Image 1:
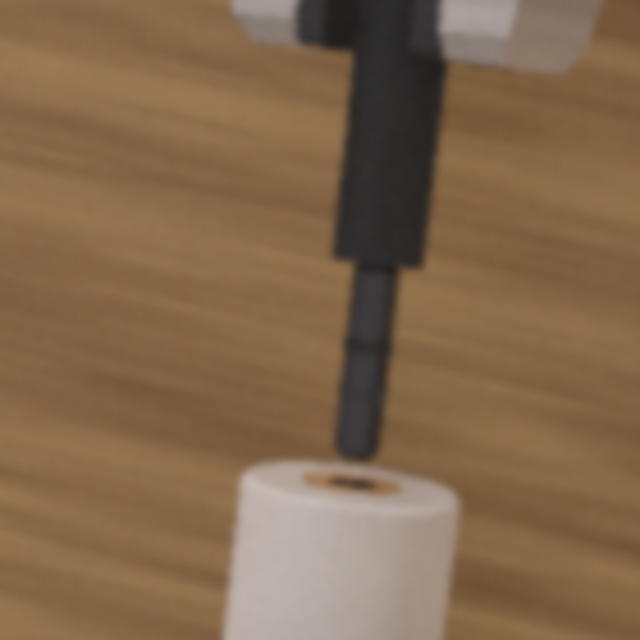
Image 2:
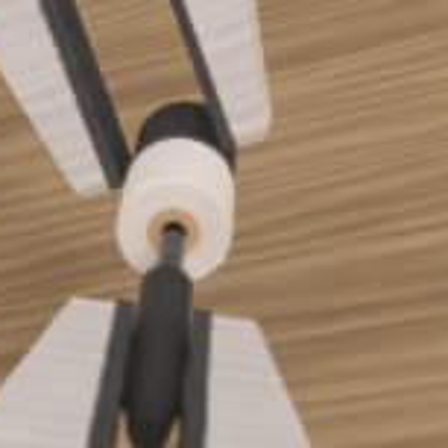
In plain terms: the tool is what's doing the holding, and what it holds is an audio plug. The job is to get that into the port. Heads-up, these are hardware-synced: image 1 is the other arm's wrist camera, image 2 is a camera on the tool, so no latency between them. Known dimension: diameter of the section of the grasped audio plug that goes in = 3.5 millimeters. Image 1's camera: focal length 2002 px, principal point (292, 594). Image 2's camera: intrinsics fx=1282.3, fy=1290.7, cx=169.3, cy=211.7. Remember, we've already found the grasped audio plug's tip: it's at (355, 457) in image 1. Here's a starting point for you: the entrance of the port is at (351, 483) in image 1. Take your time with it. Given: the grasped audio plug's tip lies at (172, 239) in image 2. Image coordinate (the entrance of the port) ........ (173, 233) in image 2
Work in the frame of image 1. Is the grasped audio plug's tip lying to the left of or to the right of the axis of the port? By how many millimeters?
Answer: 0.0 mm
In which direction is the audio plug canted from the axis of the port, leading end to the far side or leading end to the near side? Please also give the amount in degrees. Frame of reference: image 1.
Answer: 0°
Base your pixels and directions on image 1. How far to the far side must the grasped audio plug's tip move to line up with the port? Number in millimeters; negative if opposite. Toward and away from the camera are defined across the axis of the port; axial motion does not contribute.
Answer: -0.1
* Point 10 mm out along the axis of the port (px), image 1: (368, 346)
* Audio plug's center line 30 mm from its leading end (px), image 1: (404, 28)
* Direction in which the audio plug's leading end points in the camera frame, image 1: [-0.10, 0.97, 0.24]
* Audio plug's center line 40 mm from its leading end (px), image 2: (152, 399)
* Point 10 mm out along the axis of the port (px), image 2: (168, 266)
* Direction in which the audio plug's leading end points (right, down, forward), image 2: [0.06, -0.41, 0.91]
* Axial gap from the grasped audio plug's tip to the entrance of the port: 1.9 mm
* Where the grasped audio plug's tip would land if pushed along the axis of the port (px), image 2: (173, 233)
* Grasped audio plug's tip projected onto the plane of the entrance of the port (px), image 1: (352, 483)
